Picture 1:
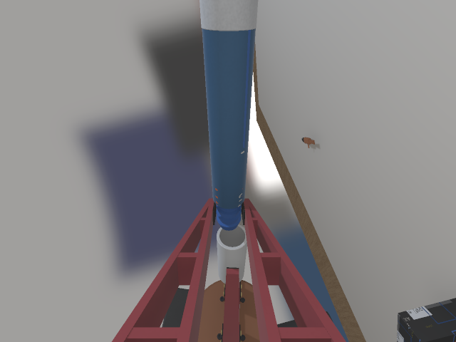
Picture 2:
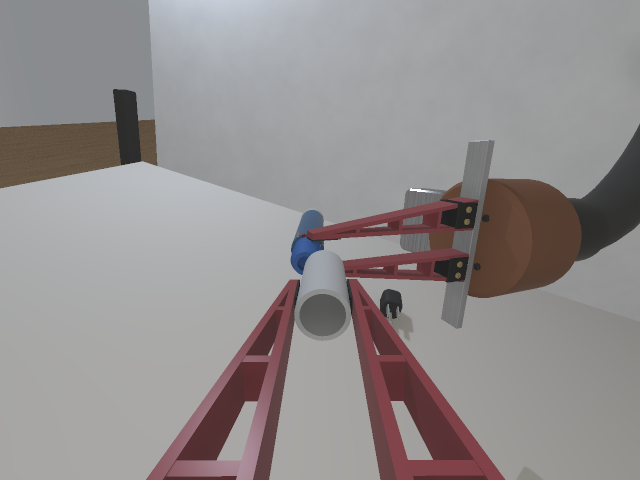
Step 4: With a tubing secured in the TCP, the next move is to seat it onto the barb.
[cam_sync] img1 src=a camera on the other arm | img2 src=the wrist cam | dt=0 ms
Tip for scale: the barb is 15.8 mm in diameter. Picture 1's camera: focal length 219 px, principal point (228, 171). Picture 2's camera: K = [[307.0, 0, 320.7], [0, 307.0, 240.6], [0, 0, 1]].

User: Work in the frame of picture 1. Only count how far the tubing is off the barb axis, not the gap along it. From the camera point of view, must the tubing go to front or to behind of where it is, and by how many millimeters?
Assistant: To behind, 9.5 mm
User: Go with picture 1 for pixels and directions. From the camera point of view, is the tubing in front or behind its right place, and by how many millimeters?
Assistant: In front, 9.5 mm
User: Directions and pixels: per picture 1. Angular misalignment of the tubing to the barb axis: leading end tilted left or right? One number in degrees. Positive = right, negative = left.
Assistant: 0.6
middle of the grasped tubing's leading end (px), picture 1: (232, 235)
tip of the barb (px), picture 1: (228, 222)
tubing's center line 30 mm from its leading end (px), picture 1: (231, 259)
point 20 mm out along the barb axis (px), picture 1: (228, 240)
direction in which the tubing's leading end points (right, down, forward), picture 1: [0.01, -0.77, -0.64]
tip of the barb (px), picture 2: (305, 263)
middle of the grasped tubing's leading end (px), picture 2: (324, 269)
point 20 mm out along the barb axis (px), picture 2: (302, 279)
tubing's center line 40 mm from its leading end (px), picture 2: (323, 305)
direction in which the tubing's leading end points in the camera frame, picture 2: [0.02, -0.25, 0.97]
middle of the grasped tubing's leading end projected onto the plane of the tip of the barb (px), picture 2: (324, 268)
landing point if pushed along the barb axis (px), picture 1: (232, 235)
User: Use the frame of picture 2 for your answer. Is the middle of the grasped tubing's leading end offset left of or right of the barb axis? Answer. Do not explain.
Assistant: right
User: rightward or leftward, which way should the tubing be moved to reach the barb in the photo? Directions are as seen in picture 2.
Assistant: leftward
